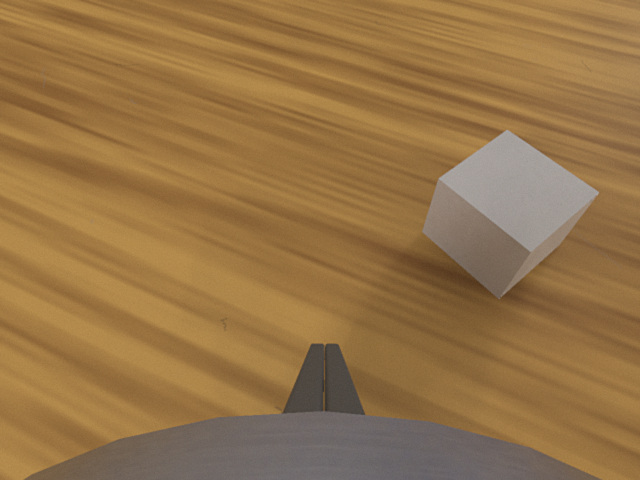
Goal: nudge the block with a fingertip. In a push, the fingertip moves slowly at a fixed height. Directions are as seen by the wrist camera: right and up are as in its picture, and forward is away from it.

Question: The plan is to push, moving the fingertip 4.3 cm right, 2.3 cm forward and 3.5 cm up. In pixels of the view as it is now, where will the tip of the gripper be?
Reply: (466, 225)

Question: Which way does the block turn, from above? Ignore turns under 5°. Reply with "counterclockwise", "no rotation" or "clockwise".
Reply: clockwise
